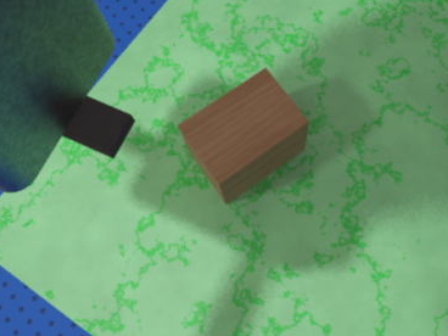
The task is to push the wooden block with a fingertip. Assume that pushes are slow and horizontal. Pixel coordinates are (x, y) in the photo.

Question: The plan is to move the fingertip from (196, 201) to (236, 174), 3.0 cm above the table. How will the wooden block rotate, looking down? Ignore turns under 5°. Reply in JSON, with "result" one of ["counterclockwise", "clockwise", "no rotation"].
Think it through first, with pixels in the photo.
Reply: In the photo, it goes mostly right.
The center of mass is at (245, 138).
The push's line passes below the center of mass.
Pushing right, below the center of mass, turns it counterclockwise.
Answer: {"result": "counterclockwise"}
